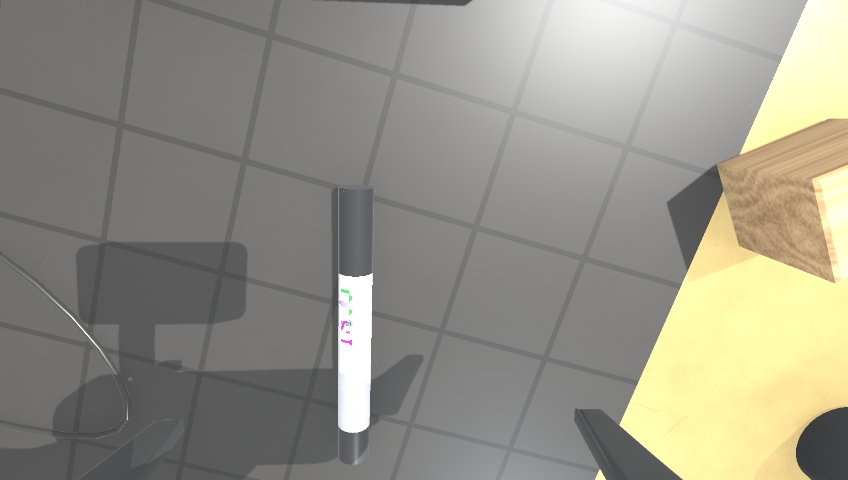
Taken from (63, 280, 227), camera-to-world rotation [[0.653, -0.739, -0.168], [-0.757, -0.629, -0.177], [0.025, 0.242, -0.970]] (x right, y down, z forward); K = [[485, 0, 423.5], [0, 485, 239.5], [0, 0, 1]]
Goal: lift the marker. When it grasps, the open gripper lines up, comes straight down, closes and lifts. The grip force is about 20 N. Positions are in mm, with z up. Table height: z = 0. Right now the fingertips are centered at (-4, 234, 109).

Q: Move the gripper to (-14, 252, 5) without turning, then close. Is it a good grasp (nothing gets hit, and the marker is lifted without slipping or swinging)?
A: Yes.
